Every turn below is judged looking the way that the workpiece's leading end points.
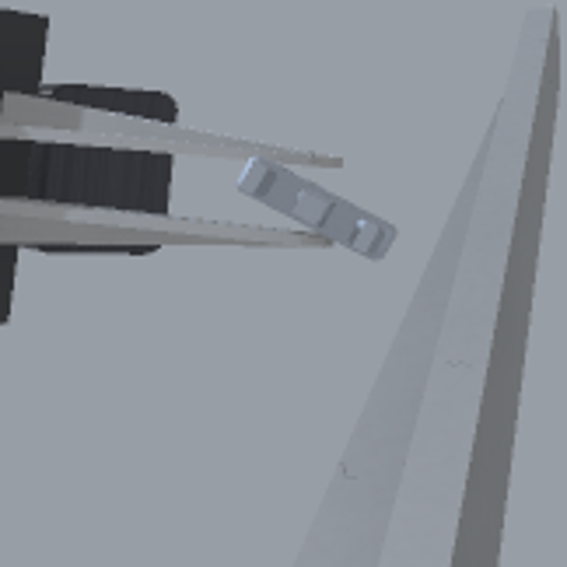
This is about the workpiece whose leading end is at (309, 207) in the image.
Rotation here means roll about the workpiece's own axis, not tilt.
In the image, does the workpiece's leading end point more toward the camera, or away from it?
Toward
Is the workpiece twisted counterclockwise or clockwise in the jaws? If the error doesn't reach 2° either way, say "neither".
Counterclockwise
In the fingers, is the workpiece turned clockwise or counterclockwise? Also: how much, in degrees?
Counterclockwise, 23°
